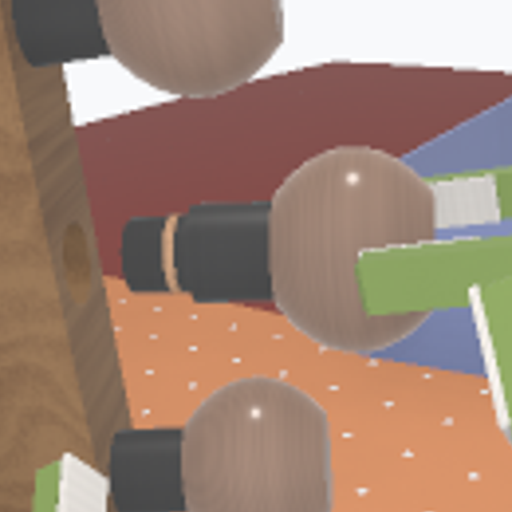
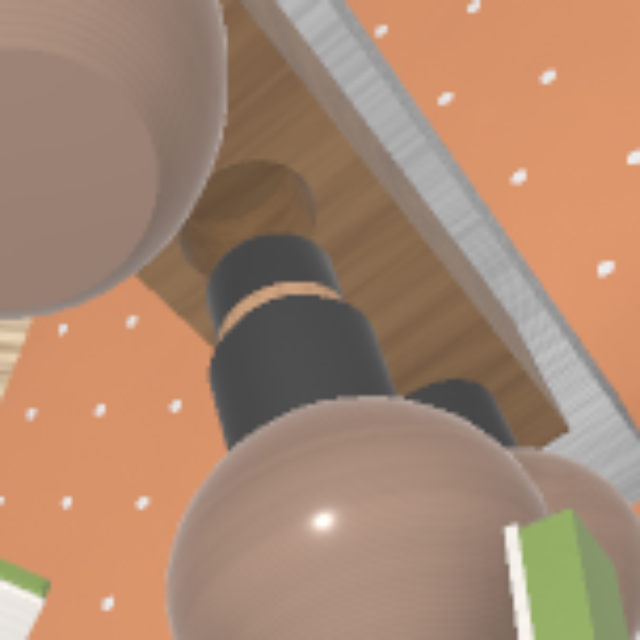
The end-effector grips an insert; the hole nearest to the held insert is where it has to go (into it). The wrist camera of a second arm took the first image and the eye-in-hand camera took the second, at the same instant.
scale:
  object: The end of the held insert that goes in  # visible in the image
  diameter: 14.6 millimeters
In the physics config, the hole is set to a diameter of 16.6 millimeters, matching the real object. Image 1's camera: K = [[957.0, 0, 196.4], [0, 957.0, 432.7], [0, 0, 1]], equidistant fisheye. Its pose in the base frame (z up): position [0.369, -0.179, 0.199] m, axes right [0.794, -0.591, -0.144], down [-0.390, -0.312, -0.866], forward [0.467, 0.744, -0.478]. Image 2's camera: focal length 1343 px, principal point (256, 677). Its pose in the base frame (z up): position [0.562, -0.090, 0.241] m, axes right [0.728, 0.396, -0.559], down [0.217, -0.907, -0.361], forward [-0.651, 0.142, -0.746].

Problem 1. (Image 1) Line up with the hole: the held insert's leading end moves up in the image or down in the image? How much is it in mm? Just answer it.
0 mm
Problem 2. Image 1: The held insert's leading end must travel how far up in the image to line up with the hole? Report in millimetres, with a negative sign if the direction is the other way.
0
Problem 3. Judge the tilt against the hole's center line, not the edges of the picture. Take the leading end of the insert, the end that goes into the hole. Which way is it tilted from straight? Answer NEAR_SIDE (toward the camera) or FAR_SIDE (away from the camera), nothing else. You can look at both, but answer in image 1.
FAR_SIDE
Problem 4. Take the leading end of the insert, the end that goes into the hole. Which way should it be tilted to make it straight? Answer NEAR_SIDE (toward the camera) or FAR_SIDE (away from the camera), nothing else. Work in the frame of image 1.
NEAR_SIDE
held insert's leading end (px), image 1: (132, 255)
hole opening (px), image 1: (77, 263)
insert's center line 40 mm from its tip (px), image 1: (345, 250)
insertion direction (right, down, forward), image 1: [-0.98, 0.05, 0.20]
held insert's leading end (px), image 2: (268, 282)
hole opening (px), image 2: (248, 224)
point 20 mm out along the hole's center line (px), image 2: (290, 337)
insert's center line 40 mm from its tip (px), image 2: (355, 568)
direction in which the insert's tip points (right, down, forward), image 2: [-0.21, -0.84, 0.51]
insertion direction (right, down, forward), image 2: [-0.23, -0.80, 0.56]
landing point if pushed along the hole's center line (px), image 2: (246, 223)
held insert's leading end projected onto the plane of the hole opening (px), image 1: (77, 261)
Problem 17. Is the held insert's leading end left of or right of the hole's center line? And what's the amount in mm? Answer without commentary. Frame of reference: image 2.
0 mm
